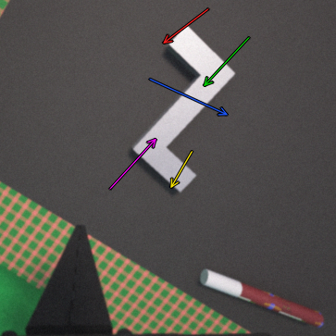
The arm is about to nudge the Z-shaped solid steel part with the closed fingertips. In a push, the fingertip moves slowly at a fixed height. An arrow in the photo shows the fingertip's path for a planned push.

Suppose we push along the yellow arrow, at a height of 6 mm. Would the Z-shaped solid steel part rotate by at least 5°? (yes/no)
yes
